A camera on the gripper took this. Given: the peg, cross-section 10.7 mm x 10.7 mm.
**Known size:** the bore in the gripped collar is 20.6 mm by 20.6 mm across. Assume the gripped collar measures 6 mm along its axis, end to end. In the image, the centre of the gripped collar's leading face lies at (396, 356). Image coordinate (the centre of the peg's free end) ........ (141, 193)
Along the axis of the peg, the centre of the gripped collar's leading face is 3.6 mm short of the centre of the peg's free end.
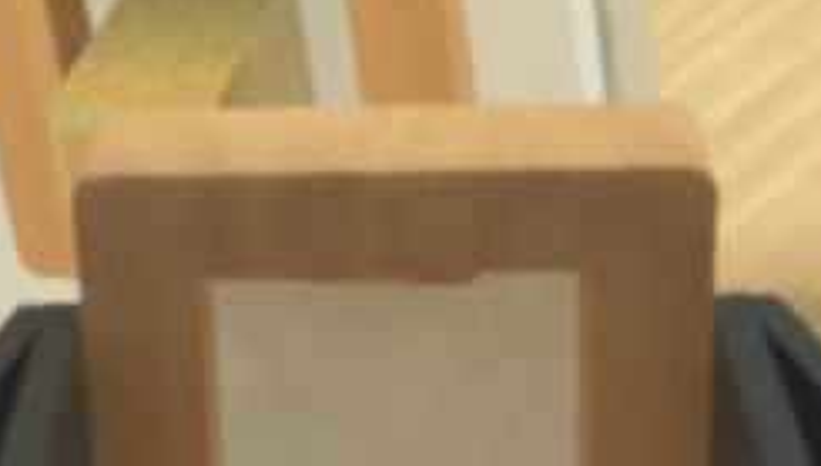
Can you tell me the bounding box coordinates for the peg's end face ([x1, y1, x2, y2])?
[56, 128, 225, 258]
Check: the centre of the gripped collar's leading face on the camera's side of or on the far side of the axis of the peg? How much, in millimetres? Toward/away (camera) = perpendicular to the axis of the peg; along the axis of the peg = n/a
Far side, 1 mm
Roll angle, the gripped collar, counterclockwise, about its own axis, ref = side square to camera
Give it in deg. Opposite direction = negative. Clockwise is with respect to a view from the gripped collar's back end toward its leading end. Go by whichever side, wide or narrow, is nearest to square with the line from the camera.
0
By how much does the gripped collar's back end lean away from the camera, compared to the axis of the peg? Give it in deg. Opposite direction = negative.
-4
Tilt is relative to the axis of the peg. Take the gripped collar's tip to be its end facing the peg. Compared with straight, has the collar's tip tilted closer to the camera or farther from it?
Farther from the camera.
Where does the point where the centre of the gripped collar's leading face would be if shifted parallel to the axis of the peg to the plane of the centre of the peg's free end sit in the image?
(407, 315)
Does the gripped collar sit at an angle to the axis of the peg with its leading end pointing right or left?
Left
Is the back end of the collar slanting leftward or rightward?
It slants rightward.
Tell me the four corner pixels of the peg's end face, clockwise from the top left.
(56, 129), (199, 128), (225, 258), (85, 256)
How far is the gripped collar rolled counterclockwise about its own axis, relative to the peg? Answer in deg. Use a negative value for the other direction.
-7
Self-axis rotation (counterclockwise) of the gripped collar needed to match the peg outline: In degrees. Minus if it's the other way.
7
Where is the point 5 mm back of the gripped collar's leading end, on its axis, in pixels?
(398, 417)
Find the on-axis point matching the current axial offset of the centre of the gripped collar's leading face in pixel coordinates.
(122, 230)
